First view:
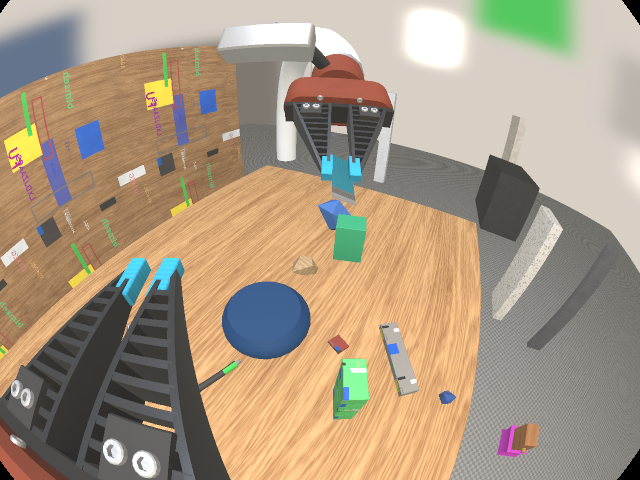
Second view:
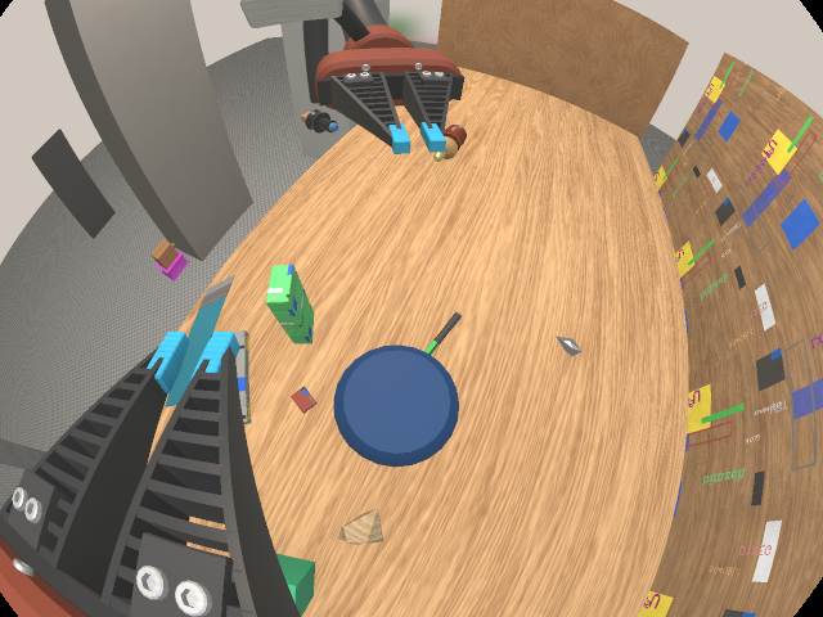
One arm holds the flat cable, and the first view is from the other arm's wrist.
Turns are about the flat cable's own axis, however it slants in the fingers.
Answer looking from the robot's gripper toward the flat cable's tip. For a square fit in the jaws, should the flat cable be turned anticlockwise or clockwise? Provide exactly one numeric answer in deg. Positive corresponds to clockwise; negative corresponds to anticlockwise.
+23
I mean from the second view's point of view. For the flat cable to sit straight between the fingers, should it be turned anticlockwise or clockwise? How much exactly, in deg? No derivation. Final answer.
clockwise, 23°
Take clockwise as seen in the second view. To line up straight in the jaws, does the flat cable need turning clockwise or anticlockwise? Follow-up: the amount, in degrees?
clockwise, 23°
